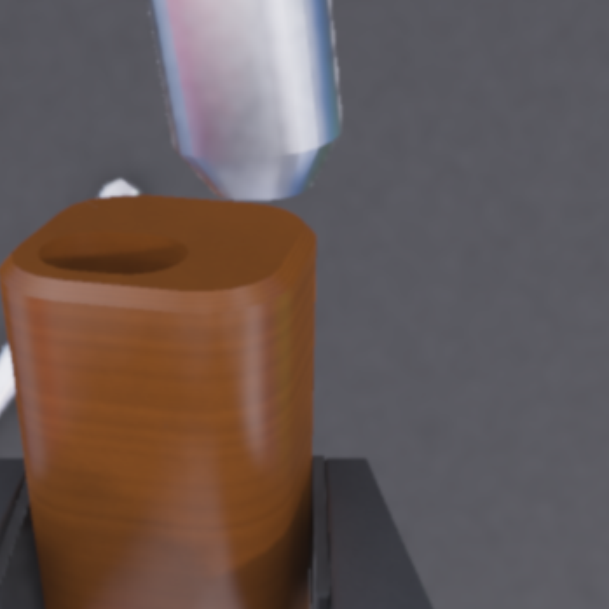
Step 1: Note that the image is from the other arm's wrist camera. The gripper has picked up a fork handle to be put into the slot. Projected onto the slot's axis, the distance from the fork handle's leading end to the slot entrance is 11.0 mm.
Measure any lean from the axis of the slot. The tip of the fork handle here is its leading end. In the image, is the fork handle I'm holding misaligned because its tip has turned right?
Yes

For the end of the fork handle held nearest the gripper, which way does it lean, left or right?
left

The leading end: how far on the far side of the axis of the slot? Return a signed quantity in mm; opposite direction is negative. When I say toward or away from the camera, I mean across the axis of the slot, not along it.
-16

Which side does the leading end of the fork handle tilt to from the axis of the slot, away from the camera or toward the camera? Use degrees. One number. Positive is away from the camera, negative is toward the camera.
2

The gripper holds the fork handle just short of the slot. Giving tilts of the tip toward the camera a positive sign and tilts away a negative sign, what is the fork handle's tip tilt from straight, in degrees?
-2°

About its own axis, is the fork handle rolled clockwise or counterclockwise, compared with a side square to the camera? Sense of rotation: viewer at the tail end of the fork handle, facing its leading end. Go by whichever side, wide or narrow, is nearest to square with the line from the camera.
Clockwise

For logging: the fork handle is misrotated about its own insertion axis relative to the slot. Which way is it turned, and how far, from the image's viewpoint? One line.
clockwise 6 degrees

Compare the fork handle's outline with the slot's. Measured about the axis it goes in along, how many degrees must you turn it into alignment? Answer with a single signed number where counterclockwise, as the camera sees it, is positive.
+6 degrees

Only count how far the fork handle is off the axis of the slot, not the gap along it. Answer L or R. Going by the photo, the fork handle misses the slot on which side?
R

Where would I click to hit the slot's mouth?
(113, 251)

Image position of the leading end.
(263, 185)

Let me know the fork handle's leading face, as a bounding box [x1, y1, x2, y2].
[214, 172, 313, 199]

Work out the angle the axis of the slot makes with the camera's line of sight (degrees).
70

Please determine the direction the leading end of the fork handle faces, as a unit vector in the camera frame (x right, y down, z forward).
[0.12, 0.83, 0.54]

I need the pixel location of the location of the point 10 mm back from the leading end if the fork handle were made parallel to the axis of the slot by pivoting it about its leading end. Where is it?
(262, 52)

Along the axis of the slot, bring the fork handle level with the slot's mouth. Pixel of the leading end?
(264, 315)
